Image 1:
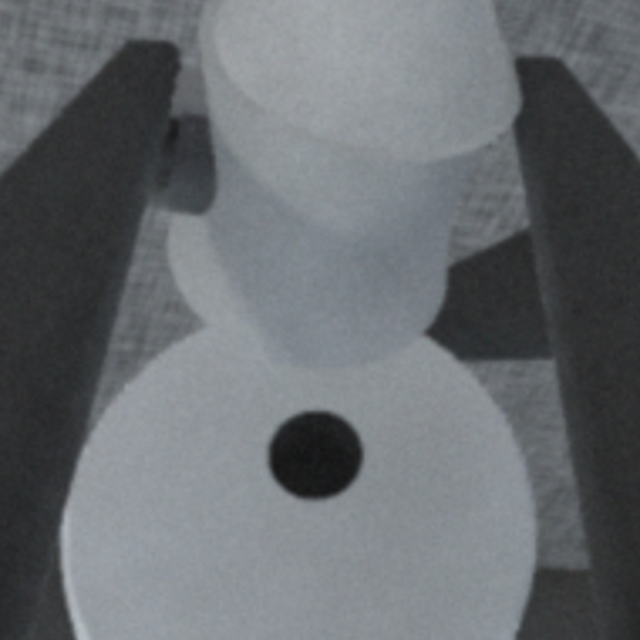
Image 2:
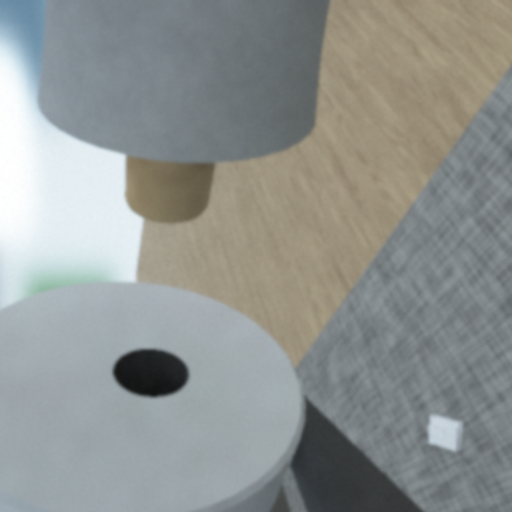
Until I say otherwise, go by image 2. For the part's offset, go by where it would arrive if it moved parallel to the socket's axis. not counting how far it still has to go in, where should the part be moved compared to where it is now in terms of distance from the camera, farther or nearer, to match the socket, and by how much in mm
nearer, 3.4 mm
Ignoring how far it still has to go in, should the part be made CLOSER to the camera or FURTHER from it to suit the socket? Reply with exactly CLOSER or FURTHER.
CLOSER
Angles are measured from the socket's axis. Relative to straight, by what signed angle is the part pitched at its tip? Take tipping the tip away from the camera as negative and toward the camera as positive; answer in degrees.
-10°
